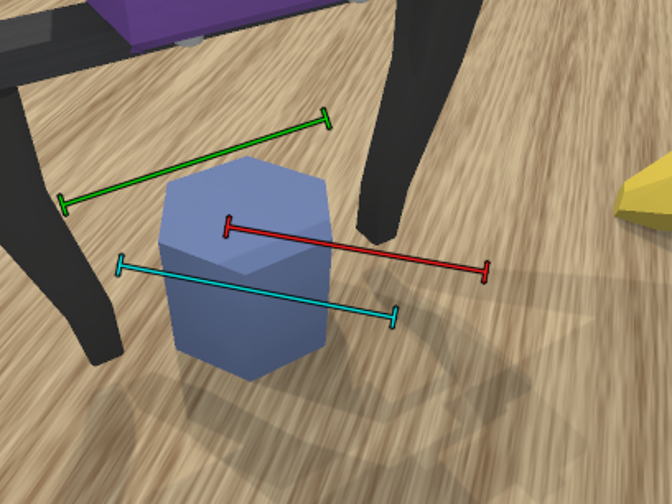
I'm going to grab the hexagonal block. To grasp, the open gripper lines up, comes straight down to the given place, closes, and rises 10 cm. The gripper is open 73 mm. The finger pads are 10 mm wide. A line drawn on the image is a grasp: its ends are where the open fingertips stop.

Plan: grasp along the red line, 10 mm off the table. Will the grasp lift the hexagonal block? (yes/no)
no
